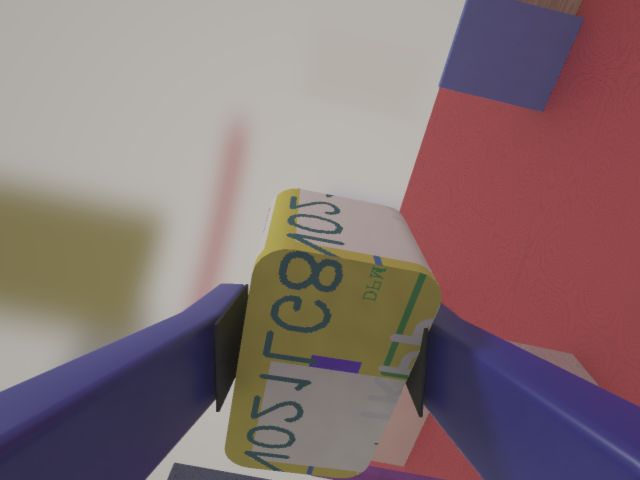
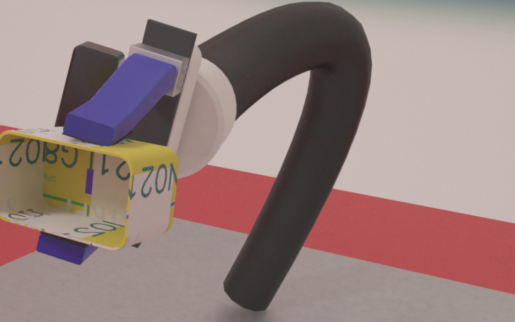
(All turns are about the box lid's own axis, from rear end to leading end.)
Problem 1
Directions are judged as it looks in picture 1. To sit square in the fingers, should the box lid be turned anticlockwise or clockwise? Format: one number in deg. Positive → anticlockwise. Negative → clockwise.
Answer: 11
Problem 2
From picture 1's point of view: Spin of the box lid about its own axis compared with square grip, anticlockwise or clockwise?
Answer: Clockwise
